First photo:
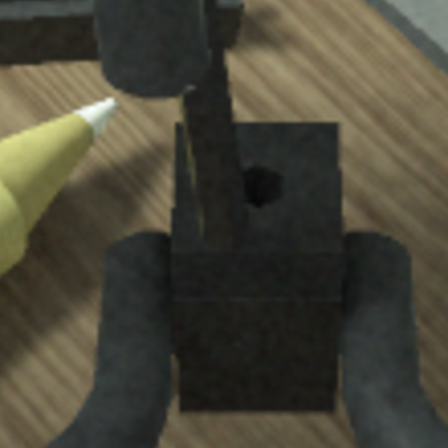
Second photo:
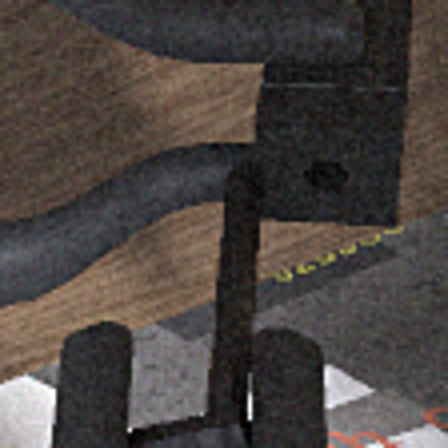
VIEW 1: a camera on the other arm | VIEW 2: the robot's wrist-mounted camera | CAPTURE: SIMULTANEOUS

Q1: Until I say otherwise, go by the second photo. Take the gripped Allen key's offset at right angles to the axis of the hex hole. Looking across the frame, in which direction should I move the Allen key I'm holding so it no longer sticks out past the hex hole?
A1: To the right.
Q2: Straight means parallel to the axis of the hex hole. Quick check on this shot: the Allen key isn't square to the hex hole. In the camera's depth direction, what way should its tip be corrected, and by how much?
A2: Toward the camera, 6°
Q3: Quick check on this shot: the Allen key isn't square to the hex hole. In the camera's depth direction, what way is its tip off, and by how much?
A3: Away from the camera, 6°
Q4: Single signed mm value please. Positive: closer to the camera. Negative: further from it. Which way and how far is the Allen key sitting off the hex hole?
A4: 1.6
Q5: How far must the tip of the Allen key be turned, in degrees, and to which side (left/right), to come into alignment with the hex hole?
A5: 3 degrees, right
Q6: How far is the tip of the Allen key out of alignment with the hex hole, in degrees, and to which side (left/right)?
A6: 3 degrees, left
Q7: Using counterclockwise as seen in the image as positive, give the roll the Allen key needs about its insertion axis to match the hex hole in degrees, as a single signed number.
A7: -18
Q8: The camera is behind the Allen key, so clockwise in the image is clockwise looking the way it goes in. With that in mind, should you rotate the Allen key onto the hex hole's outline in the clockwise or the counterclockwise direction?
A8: Rotate it in the clockwise direction.
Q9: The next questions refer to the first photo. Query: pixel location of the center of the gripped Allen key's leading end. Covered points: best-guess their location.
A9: x=226, y=237
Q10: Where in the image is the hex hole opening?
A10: x=257, y=185
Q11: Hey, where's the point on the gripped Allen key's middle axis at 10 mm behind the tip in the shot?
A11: x=212, y=149
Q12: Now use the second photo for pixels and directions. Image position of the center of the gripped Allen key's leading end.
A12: x=245, y=173
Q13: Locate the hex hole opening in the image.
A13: x=327, y=176
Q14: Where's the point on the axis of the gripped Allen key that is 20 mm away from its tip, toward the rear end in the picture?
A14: x=235, y=299
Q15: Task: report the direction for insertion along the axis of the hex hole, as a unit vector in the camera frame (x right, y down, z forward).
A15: [0.13, -0.75, 0.64]
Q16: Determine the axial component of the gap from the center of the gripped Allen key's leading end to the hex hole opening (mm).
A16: 2.9 mm
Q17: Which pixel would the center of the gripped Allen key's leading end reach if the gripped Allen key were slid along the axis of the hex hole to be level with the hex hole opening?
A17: x=248, y=155
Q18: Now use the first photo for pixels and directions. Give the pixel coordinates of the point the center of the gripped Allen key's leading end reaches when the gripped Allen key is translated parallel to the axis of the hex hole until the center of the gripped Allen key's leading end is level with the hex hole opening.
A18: x=226, y=259
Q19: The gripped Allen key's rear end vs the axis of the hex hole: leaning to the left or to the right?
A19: Left
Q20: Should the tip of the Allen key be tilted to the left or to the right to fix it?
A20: The tip should be tilted to the left.
